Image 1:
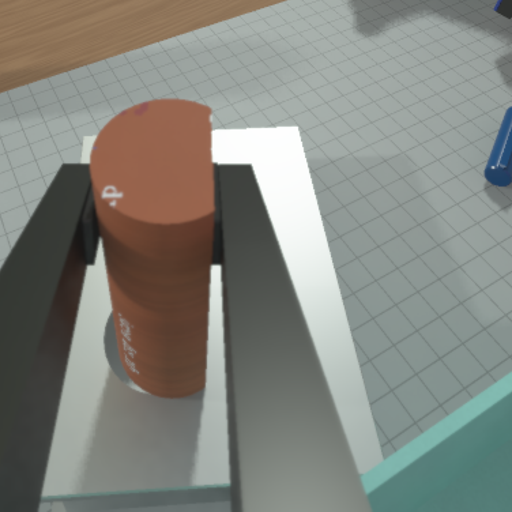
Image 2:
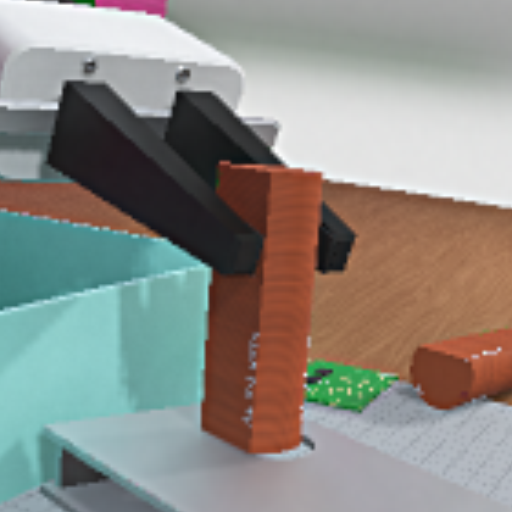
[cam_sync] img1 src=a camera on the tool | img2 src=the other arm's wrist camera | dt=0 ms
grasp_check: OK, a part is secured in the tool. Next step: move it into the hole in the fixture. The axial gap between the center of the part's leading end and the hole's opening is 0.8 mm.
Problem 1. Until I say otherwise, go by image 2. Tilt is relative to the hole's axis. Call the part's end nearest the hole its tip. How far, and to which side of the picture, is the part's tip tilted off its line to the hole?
2° to the right
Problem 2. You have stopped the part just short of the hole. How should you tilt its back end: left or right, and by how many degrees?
Right, 2°
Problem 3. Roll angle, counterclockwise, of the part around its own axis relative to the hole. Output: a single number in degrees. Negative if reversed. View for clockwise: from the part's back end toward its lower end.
-3
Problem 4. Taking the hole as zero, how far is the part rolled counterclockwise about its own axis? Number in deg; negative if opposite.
-3
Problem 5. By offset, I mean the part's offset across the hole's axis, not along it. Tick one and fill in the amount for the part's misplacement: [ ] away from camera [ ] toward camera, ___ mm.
Toward camera, 1.1 mm
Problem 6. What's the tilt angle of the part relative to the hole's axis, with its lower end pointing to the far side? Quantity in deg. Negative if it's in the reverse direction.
-1
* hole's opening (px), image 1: (160, 333)
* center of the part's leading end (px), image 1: (173, 337)
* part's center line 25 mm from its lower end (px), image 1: (172, 287)
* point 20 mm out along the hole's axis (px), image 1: (157, 290)
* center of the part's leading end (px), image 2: (248, 437)
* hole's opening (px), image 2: (261, 440)
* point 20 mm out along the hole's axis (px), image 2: (269, 369)
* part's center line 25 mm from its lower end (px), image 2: (255, 346)
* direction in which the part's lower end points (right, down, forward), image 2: [-0.09, 0.98, 0.19]
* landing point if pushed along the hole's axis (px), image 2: (248, 440)
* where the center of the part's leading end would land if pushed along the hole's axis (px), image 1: (173, 339)
